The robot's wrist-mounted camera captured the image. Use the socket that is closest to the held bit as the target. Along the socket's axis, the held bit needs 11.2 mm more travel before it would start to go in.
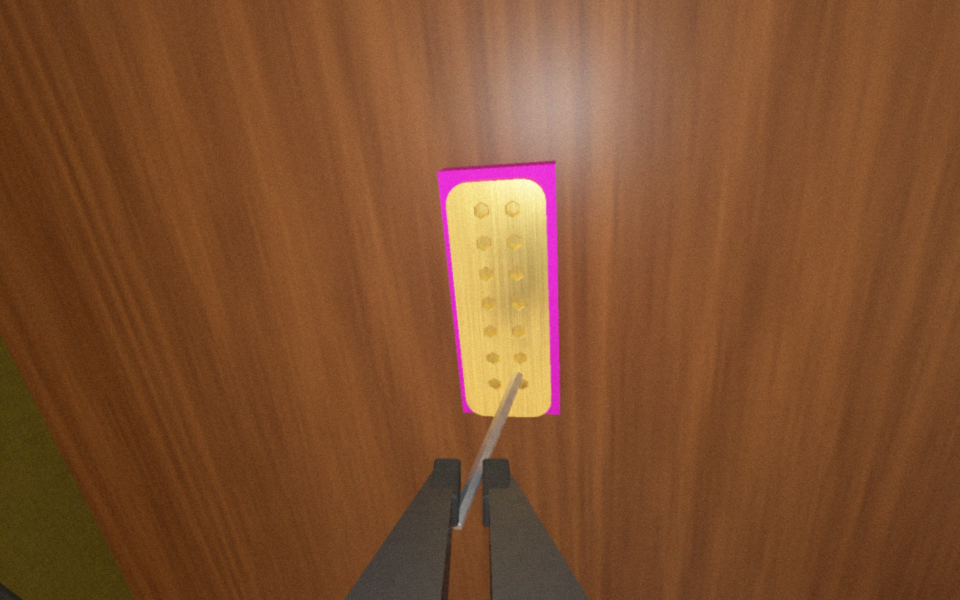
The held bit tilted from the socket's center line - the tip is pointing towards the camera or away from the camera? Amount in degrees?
12 degrees towards
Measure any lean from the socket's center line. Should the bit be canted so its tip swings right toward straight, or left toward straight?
Left
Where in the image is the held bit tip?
(518, 375)
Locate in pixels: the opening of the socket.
(520, 358)
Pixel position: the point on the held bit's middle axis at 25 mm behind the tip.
(494, 431)
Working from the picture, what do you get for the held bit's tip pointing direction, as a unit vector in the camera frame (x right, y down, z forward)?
[0.34, -0.52, 0.79]
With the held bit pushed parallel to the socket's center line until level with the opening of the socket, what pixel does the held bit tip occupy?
(520, 358)
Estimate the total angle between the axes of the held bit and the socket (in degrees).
16
